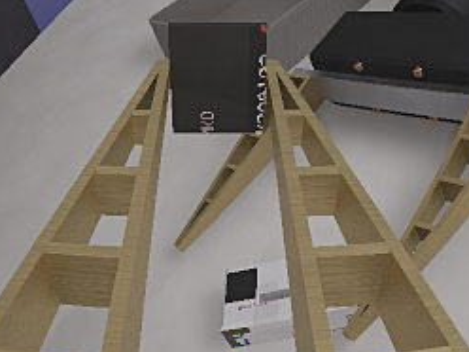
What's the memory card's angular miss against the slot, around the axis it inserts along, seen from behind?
4 degrees counterclockwise
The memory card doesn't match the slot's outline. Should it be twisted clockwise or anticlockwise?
clockwise
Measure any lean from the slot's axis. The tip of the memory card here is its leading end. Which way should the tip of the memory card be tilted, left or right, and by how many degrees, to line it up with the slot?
Right, 20 degrees
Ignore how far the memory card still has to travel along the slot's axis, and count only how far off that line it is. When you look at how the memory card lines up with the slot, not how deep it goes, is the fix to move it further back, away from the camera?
Yes
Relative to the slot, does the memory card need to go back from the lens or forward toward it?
Back from the lens, 6.5 mm.
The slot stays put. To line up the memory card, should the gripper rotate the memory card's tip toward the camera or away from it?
Rotate the tip 7° toward the camera.
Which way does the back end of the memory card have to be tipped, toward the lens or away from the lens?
Away from the lens
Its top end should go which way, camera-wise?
Away from the camera.
